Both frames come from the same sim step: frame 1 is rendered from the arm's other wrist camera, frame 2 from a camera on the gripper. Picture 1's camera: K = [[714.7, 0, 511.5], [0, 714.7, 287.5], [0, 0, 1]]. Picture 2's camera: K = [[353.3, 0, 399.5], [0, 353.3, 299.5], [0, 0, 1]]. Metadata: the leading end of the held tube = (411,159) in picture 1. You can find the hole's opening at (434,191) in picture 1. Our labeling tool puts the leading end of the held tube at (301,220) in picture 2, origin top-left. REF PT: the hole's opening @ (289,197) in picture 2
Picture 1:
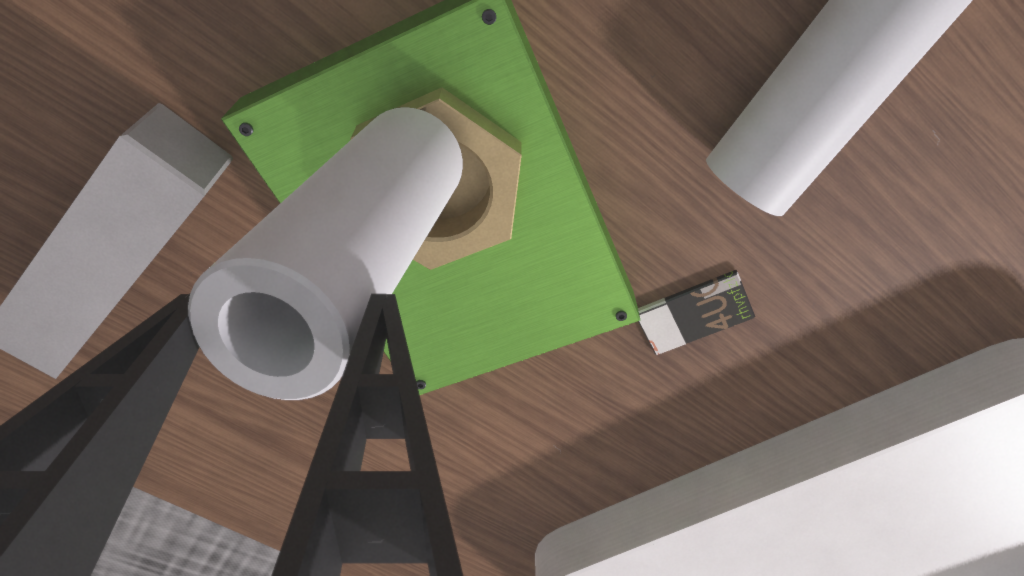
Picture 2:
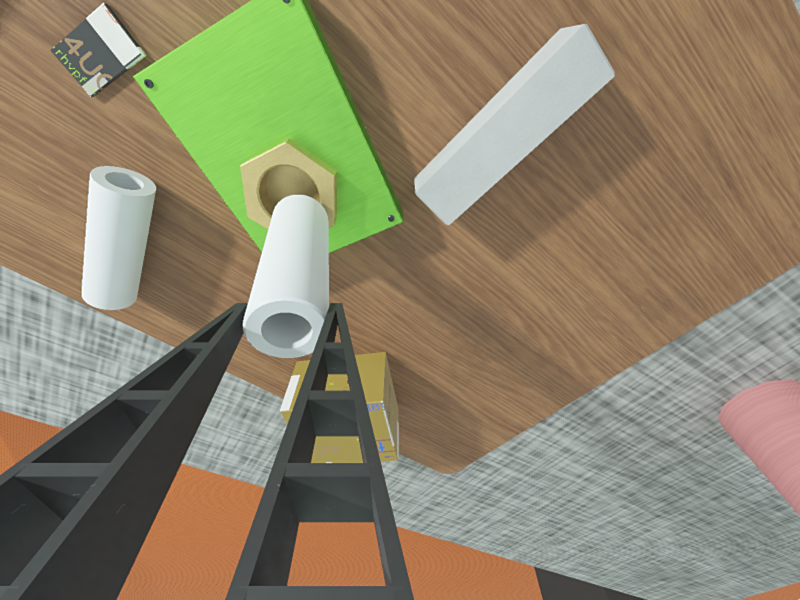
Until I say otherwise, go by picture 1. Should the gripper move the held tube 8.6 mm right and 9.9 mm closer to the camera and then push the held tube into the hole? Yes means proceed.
No. That move goes the wrong way. Swing the held tube's tail end 10° right, pivoting on its leading end. Move the held tube 8.6 mm right and 9.9 mm farther from the camera. Then slide it straight in.

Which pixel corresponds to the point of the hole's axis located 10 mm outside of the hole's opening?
(431,207)

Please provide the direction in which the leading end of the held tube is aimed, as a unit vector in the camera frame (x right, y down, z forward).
[0.16, -0.49, 0.85]

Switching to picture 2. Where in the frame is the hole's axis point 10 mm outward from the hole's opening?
(284,203)

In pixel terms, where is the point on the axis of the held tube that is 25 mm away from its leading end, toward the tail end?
(298,242)

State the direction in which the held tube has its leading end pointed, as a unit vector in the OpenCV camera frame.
[-0.16, -0.61, 0.77]

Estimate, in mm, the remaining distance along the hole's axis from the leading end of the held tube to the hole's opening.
3.7 mm

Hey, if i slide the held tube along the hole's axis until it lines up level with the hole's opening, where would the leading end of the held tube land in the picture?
(302,218)

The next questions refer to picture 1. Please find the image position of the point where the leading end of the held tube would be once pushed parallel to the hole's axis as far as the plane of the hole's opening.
(412,154)

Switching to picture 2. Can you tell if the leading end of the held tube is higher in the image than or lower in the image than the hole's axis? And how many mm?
11.8 mm lower

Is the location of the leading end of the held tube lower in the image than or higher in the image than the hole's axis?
lower
